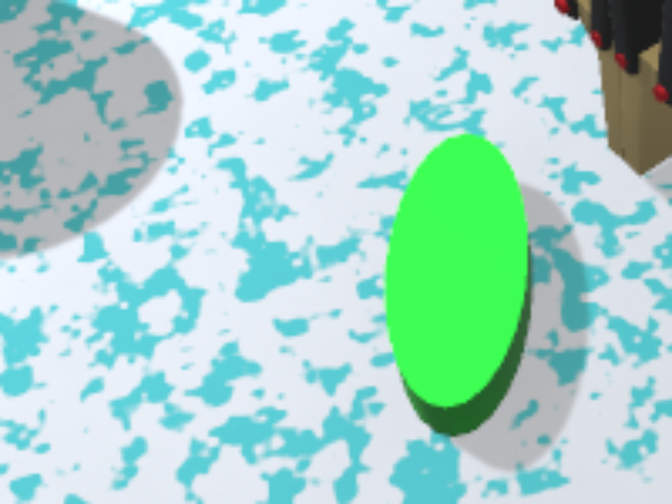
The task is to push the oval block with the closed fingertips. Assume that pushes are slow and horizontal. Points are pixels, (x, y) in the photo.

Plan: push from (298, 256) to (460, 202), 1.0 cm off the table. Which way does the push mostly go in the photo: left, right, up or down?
right

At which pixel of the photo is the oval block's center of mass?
(460, 278)

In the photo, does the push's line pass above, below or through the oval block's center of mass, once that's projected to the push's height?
Above it

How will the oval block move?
It slides, and turns clockwise by about 30° (seen from above).
